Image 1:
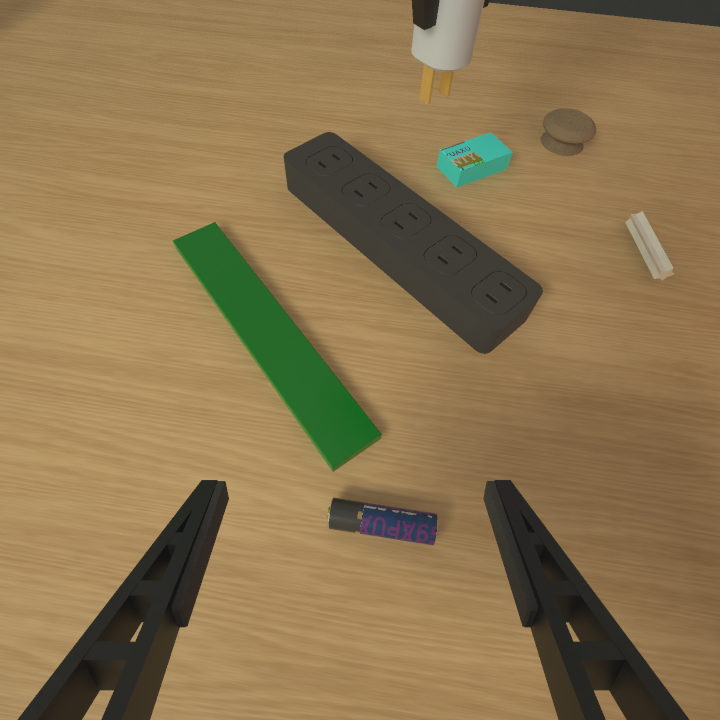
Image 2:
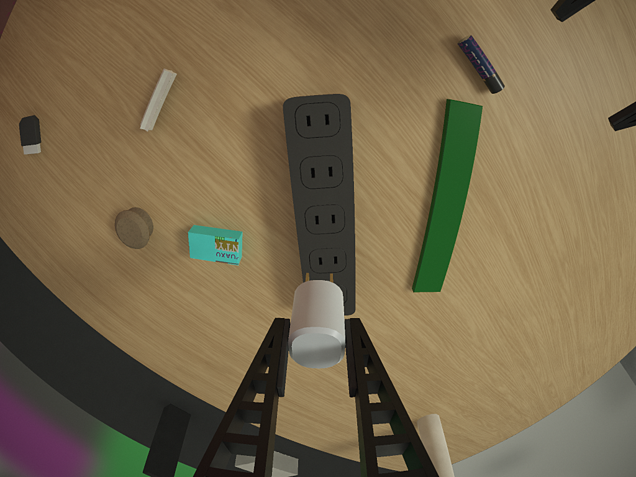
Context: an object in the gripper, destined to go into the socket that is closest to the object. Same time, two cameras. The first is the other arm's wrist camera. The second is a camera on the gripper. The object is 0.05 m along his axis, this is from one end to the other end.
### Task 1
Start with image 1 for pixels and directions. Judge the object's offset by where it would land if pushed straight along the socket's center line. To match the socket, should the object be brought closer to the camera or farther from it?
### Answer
Closer
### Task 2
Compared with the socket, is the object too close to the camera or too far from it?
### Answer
Too far
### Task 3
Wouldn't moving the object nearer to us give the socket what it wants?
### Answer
Yes
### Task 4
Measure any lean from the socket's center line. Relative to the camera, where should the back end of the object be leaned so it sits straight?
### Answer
Toward the camera
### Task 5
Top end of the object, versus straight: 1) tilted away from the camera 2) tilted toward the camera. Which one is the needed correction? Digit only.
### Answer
2
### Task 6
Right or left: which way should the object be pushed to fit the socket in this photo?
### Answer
It should be pushed to the left.
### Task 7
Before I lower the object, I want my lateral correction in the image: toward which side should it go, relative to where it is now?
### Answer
The left.
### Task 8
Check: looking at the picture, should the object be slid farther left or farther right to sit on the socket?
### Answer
Farther left
